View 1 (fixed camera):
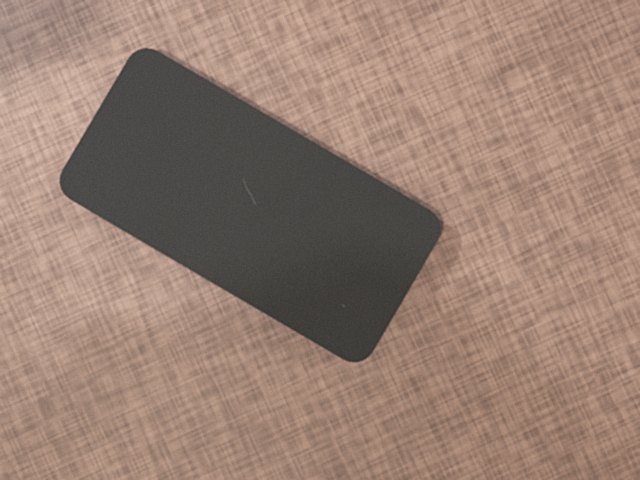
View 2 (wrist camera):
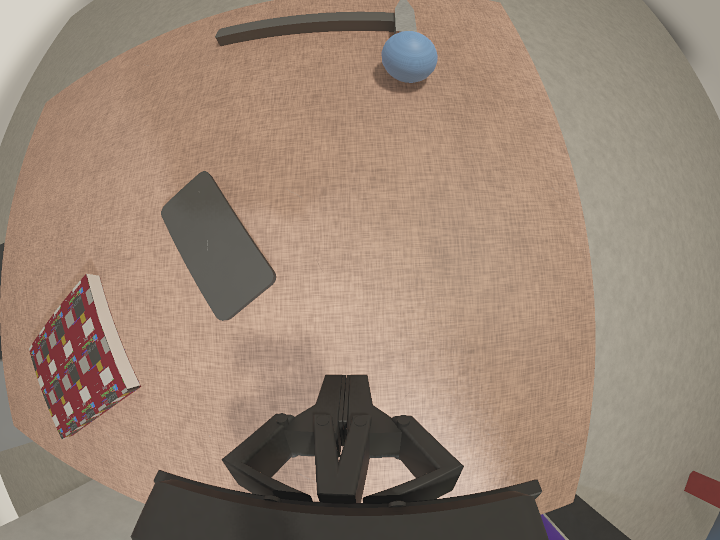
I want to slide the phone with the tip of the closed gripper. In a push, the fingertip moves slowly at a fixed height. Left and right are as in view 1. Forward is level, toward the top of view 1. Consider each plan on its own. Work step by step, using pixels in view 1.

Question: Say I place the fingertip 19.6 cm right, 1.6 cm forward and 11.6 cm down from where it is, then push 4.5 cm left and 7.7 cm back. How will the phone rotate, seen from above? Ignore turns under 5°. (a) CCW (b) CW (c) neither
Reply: Center of mass: (251, 205)
Path: (330, 71) to (218, 261)
The line of the push goes through the center of mass.
That leaves almost no lever to turn it.
Answer: c

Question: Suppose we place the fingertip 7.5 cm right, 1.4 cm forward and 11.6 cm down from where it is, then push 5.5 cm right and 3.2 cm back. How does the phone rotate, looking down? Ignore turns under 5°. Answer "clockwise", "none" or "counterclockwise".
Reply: Center of mass: (251, 205)
Path: (30, 77) to (165, 156)
The line of the push goes through the center of mass.
That leaves almost no lever to turn it.
Answer: none
